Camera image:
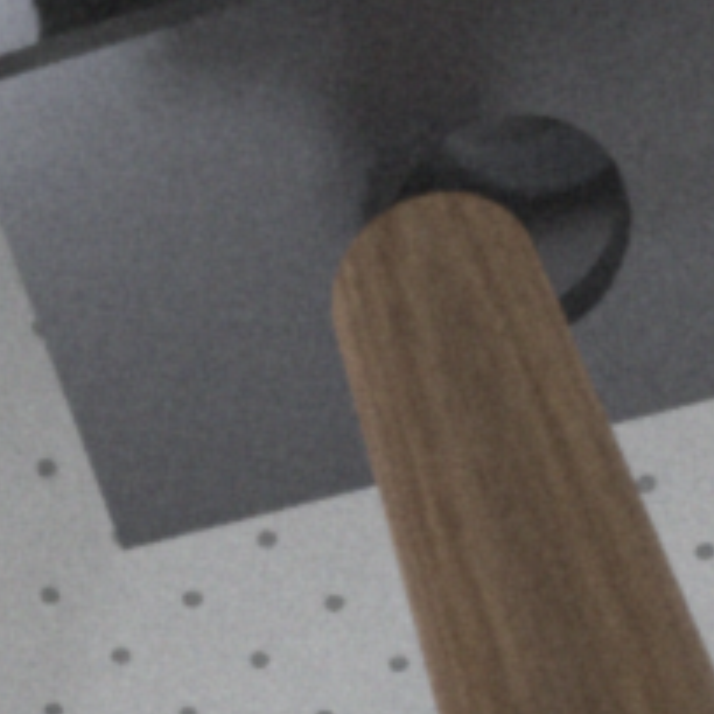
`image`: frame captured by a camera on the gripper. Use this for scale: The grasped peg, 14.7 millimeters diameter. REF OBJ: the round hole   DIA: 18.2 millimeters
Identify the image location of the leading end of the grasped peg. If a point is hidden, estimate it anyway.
(430, 280)

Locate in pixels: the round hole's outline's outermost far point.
(529, 345)

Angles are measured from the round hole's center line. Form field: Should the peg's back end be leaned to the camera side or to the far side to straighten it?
The back end should be leaned 4.0° to the camera side.

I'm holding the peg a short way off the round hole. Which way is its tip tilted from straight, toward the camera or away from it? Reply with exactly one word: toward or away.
toward

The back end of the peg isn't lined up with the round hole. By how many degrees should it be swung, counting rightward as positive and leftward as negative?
-4.4°

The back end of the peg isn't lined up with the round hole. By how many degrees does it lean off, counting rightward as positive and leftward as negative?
+4.4°

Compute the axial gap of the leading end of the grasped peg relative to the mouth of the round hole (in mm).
8.5 mm

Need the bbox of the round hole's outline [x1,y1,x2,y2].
[387, 114, 631, 349]

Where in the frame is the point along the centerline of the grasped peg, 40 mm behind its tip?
(546, 615)

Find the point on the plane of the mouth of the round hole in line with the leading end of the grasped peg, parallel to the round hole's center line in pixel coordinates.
(422, 229)

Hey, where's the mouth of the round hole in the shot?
(508, 236)

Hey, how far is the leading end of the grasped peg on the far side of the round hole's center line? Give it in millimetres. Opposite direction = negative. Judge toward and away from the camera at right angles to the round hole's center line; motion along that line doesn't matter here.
-2.4

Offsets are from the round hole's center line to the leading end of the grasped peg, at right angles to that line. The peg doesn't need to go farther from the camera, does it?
Yes, it does.

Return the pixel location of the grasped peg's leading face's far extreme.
(444, 344)
